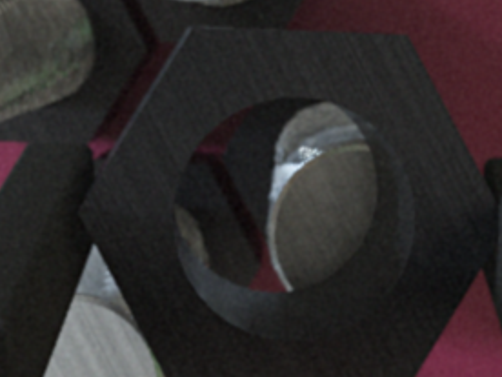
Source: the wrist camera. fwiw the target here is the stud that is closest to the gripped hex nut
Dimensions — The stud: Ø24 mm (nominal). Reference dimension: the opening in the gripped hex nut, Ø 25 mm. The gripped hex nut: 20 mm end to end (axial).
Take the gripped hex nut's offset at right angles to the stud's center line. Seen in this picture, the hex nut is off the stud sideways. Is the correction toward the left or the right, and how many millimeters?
Toward the right, 10.7 mm

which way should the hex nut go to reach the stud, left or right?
right

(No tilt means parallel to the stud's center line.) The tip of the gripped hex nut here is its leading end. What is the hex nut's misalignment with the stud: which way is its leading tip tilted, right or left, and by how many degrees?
Left, 6 degrees

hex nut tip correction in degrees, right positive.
6

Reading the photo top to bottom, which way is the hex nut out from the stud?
Toward the top
